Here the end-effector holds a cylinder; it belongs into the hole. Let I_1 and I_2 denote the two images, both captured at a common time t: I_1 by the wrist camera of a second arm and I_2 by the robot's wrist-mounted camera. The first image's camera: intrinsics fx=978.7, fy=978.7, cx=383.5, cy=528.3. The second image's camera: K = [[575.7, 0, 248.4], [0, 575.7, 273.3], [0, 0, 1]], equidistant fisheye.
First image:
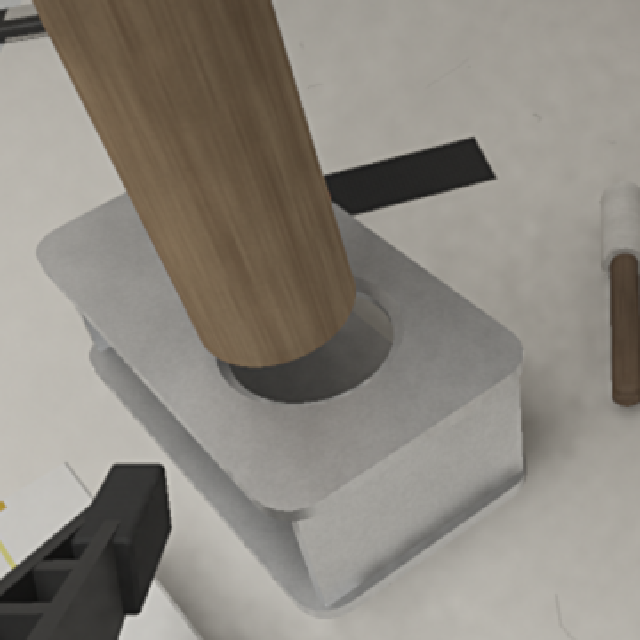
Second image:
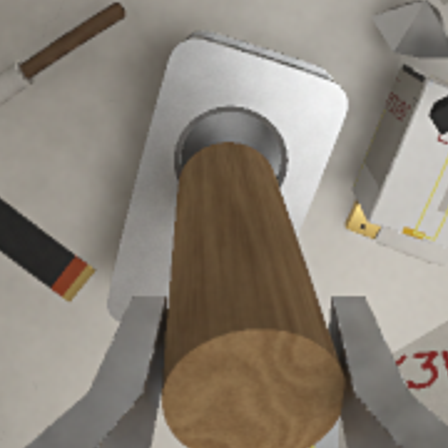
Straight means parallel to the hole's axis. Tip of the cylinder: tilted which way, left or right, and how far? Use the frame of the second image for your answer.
5° to the left
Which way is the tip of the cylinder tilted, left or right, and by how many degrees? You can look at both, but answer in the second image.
Left, 5 degrees
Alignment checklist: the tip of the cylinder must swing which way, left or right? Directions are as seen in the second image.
right
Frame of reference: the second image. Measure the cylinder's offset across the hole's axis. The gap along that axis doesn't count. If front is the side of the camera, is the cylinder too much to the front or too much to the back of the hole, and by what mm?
Too much to the back, 7.6 mm.
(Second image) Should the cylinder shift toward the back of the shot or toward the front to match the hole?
Toward the front
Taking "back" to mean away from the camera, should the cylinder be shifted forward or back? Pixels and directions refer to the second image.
forward
